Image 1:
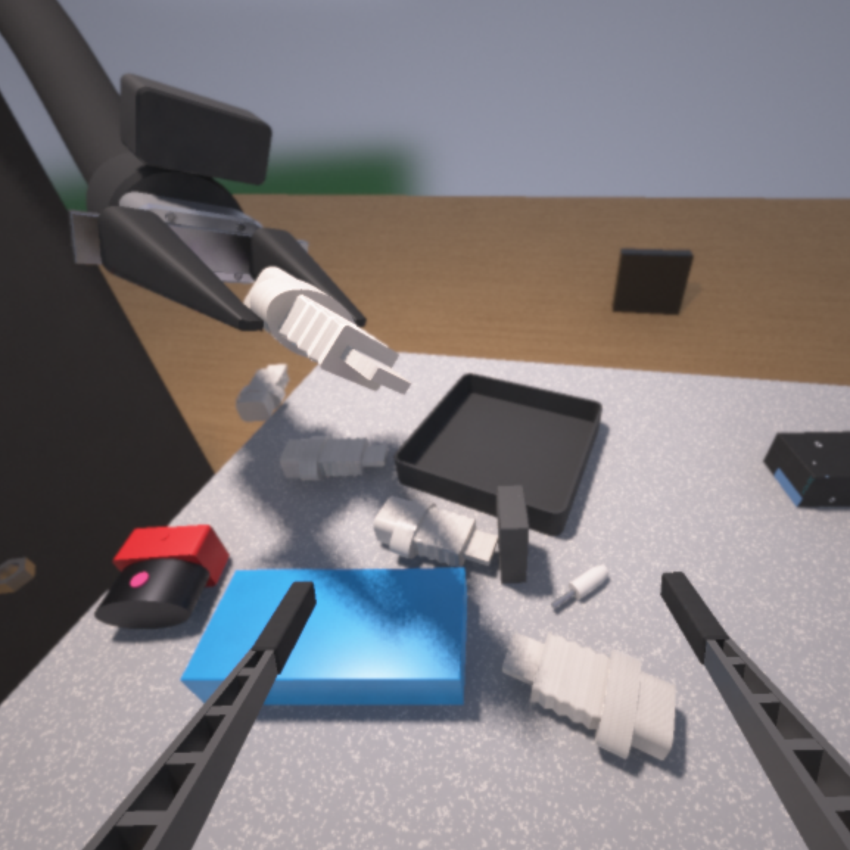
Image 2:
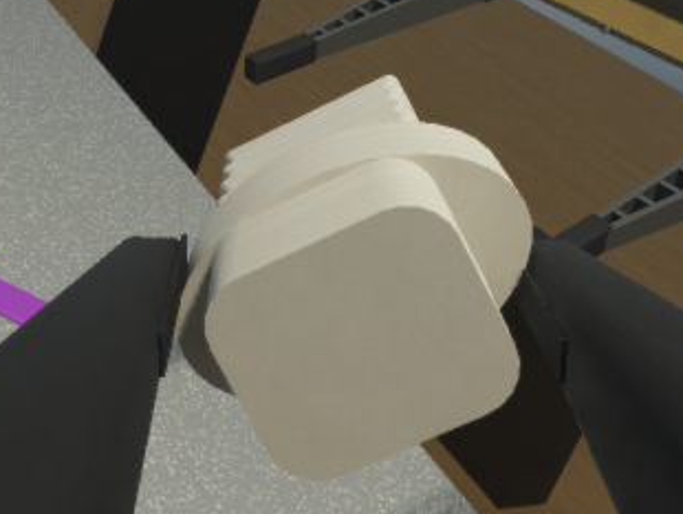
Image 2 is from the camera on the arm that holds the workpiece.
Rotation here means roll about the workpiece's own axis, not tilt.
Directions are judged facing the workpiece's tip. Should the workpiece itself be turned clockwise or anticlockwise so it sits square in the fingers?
Anticlockwise
